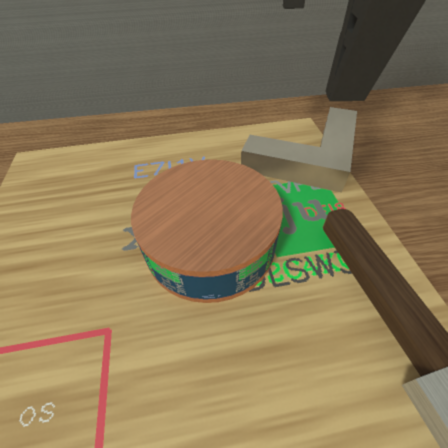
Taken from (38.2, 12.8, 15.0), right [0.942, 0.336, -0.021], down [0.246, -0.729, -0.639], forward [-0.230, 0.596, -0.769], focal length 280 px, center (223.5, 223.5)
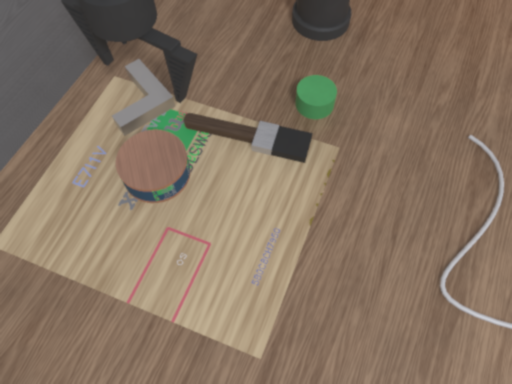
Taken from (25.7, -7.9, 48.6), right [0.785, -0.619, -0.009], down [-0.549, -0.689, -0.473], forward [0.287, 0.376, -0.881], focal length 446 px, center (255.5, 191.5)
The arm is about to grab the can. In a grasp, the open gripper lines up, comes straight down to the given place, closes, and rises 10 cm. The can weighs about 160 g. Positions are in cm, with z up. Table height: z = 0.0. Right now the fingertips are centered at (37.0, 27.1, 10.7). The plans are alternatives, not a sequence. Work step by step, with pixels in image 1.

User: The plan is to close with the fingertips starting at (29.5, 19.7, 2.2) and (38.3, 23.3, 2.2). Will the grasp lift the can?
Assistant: Open fingertips: (125, 242) and (292, 234)
Their height above the table: 2.2 cm
Way in: clear.
The fingers overlap it by 1.3 cm from their tips.
Width at the pads: 8.2 cm
Once gripped, the pads press on it about 10° from head-on.
Weight: about 160 g
Center of mass: (208, 225), 1.3 cm horizontally from the middle of where it's gripped
The pads can hold that.
Answer: Yes

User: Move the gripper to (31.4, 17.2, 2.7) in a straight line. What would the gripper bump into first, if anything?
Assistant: Path of the gripper's tip: (311, 39) to (129, 285)
Height above the table: 10.7 cm to 2.7 cm
After 12.6 cm, a finger hits the can at (151, 194).
Answer: The can
